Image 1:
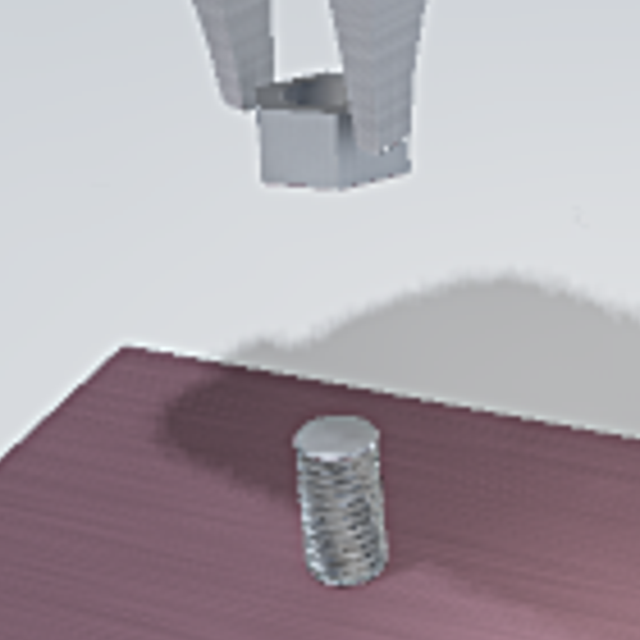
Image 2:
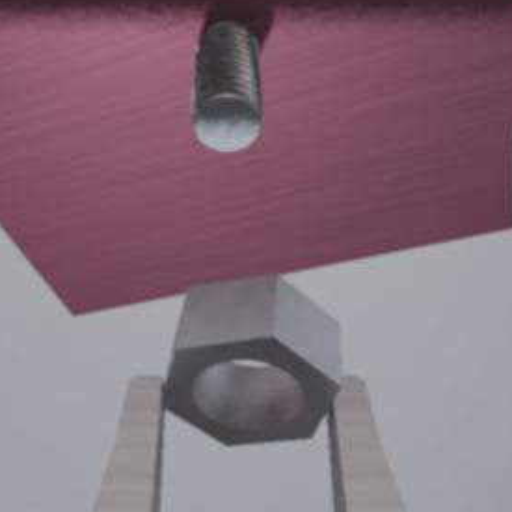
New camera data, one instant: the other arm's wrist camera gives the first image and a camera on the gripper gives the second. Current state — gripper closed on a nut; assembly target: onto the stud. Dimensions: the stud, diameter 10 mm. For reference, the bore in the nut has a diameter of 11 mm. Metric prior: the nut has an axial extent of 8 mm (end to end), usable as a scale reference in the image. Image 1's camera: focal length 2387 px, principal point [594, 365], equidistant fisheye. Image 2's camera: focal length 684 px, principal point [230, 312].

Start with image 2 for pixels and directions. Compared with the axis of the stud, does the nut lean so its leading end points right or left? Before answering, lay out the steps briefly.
Leading end at [253, 332]
10 mm back along its center line: [246, 409]
If it were straight, that would be at [255, 416]
The difference has a component of 9.5 px left
At about 10.34 px/mm, that's 9.5 / 10.34 = 0.9 mm
Its tail end leans asin(0.9 / 10) = 5° that way, so its leading end points right
Final answer: Right
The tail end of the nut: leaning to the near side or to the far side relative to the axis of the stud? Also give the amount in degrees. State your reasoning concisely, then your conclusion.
If it were straight, the nut would be seen about 54° from end-on
It's seen about 48° from end-on
Its tail end leans 54 - 48 = 6° to the near side, so its leading end points to the far side
Final answer: 6° to the near side
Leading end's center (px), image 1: [334, 167]
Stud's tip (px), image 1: [336, 435]
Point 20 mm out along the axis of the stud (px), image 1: [324, 283]
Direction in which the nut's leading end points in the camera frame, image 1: [0.02, 0.93, 0.36]
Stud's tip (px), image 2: [227, 125]
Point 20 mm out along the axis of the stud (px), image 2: [226, 229]
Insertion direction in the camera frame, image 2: [0.00, -0.79, 0.61]
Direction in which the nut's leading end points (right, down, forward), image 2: [0.09, -0.71, 0.69]
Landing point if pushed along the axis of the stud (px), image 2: [248, 125]
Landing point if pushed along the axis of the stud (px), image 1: [354, 443]
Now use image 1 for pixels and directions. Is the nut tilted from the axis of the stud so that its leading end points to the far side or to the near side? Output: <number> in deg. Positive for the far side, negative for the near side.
-8
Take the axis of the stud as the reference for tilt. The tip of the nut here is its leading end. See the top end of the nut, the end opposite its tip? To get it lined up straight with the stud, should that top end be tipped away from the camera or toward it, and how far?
Toward the camera, 8 degrees.
